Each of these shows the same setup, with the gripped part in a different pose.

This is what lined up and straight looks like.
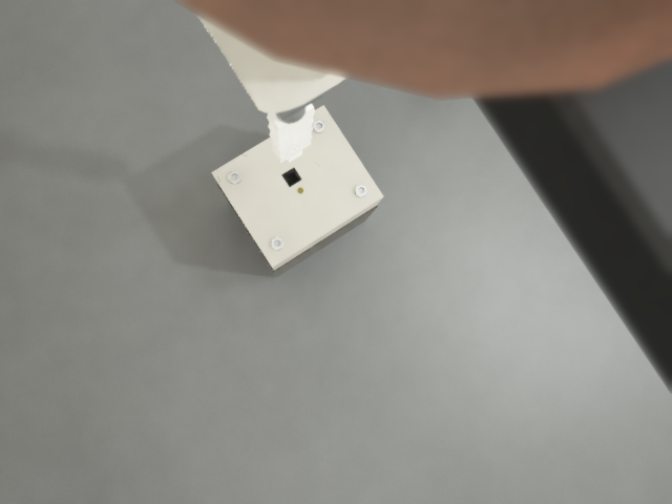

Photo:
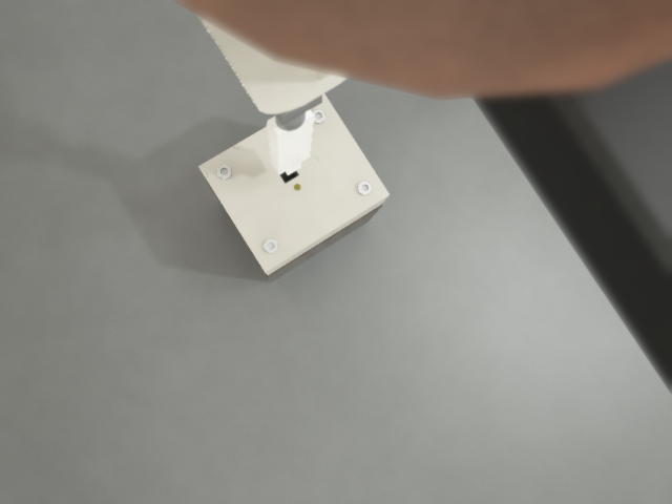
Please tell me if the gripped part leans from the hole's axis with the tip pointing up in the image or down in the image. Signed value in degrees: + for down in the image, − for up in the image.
3.5

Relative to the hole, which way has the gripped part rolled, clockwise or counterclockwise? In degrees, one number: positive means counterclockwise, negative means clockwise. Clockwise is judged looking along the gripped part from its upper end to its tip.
0.5

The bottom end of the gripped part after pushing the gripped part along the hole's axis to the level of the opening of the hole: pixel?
(290, 175)

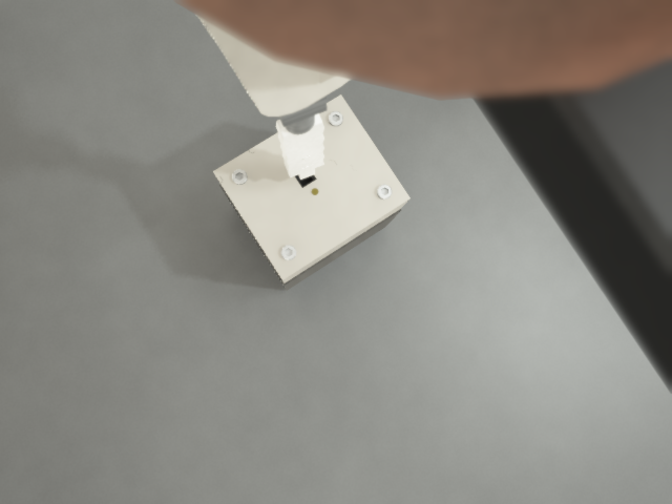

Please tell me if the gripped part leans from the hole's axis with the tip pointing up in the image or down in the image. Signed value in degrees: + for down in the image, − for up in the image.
3.5

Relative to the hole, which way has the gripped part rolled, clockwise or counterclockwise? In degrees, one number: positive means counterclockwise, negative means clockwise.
-10.6

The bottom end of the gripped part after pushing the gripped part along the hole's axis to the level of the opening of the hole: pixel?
(304, 176)

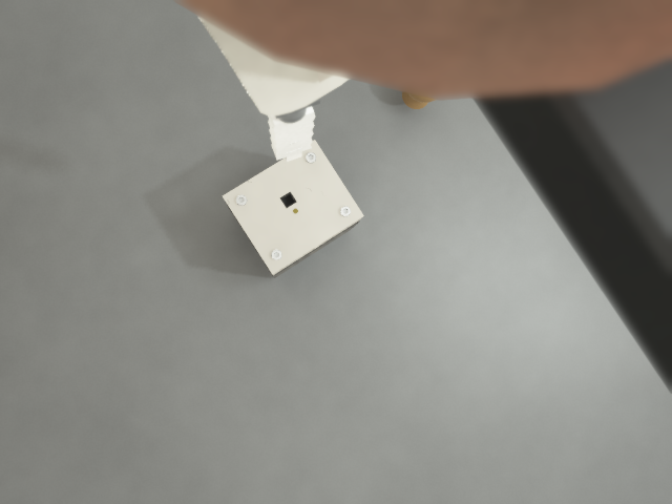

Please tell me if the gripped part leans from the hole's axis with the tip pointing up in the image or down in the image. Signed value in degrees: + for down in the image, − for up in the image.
1.8

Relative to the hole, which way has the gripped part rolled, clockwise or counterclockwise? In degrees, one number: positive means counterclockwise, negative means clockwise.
-11.9

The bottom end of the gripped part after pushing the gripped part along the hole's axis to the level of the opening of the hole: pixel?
(289, 194)

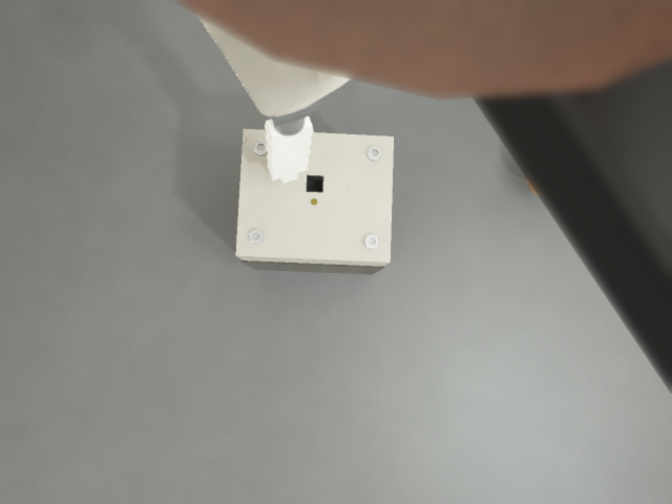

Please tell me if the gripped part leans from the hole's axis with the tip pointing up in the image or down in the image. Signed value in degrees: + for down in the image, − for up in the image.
5.9

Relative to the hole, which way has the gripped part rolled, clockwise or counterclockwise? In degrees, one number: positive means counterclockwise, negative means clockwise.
22.1

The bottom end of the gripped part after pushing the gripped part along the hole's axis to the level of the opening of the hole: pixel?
(288, 180)

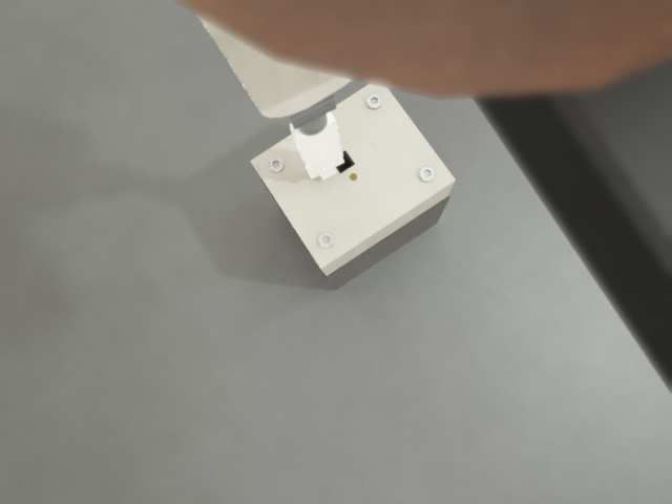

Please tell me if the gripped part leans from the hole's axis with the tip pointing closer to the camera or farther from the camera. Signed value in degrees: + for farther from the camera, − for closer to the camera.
0.1

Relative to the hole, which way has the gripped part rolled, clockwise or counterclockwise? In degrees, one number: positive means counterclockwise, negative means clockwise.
-6.3

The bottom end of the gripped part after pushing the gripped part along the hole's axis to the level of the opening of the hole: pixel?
(326, 171)

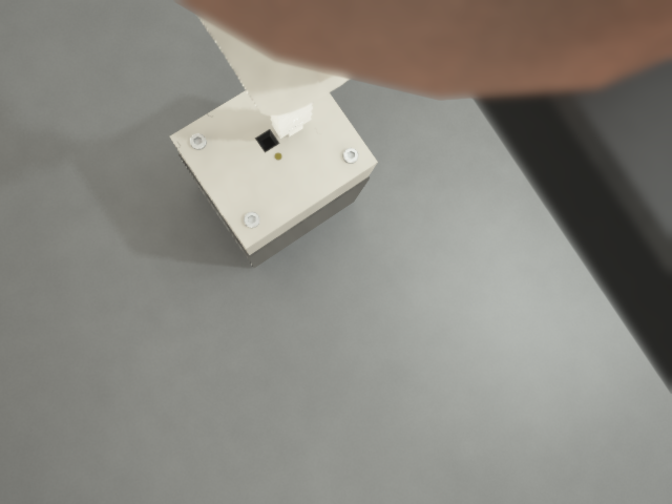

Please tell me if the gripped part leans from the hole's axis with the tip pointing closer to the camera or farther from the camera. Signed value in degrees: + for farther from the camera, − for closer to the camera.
7.9

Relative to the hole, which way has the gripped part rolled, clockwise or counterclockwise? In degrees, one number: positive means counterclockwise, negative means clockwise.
-1.6

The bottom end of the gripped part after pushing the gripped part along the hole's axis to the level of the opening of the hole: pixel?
(291, 126)

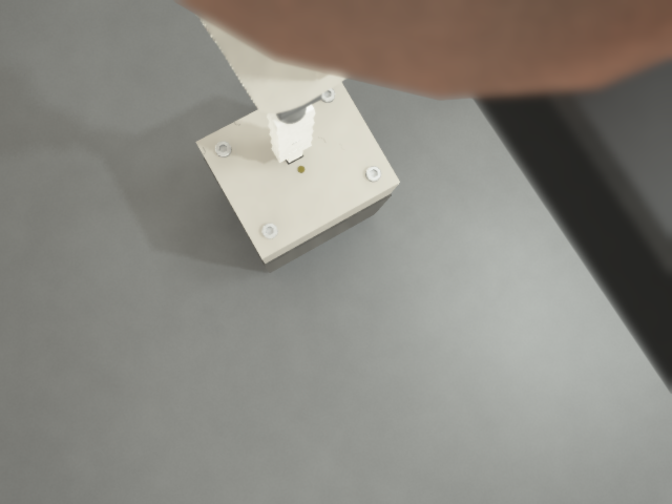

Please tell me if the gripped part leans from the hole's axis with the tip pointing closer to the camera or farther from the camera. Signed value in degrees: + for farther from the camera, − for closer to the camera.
-0.1

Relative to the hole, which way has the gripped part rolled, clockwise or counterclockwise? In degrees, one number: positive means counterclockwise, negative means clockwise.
0.0

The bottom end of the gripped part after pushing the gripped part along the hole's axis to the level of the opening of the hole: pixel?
(291, 152)
